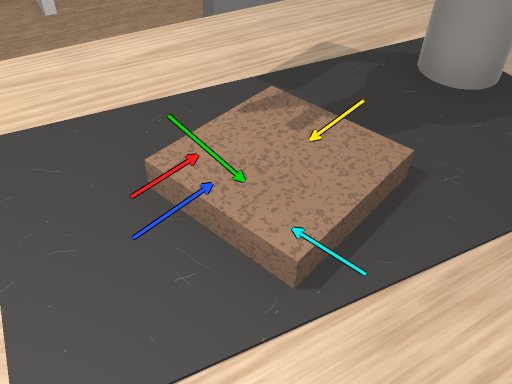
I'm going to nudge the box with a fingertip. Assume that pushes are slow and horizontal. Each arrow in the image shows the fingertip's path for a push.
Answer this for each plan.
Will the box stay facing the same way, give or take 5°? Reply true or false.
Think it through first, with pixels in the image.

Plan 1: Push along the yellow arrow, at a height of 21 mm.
Center of mass: (280, 168)
Path: (362, 101) to (311, 139)
The line of the push goes through the center of mass.
That leaves almost no lever to turn it.
Answer: true
